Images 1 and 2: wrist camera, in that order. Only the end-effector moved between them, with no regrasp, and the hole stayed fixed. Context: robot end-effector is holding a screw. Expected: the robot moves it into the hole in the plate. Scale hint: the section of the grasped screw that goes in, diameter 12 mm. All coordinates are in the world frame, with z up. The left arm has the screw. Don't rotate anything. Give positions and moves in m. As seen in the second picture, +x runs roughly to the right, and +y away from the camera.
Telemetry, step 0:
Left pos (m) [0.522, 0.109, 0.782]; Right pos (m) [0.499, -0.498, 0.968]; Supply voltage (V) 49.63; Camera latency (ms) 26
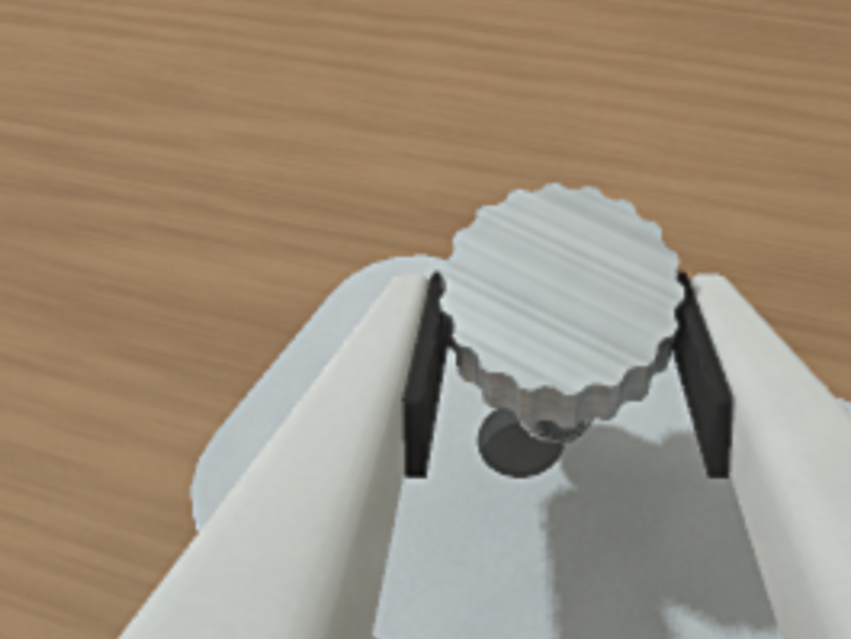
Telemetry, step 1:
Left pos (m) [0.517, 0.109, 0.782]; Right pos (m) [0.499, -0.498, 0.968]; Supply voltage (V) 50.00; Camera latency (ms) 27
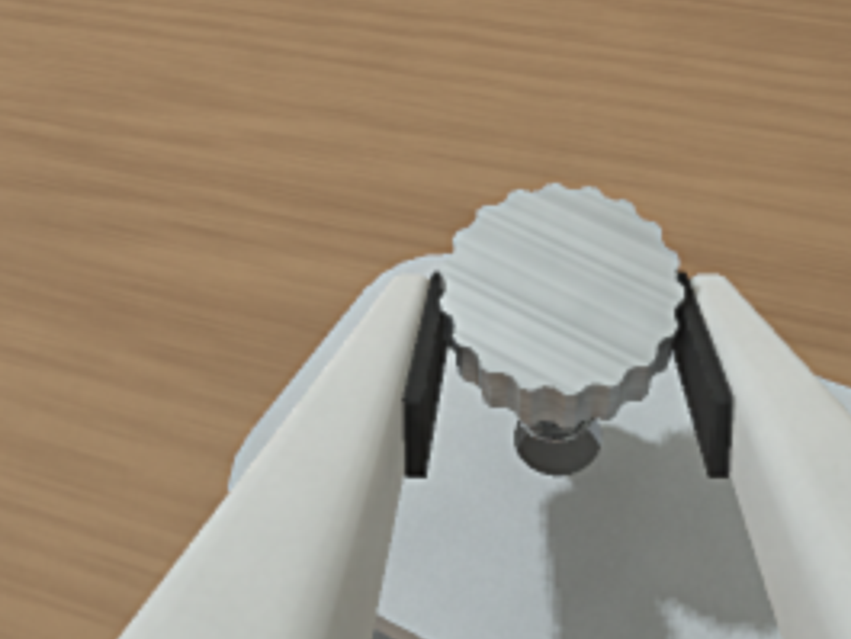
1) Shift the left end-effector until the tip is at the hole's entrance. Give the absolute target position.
[0.517, 0.110, 0.772]

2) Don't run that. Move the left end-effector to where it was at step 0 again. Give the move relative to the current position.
[0.005, 0.000, 0.000]

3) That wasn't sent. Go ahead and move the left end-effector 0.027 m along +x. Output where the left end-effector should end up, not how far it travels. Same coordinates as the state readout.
[0.544, 0.109, 0.782]
